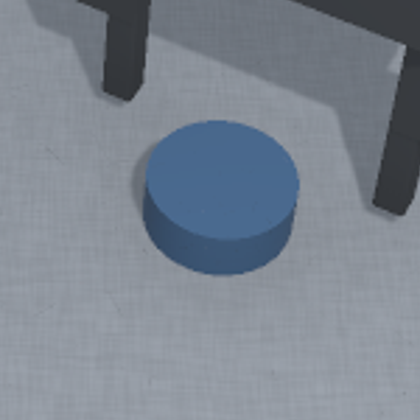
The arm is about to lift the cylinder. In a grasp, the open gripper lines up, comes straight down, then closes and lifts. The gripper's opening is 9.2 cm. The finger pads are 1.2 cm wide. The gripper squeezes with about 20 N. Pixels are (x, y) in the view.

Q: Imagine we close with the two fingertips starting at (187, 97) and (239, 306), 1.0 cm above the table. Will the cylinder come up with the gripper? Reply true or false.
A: true
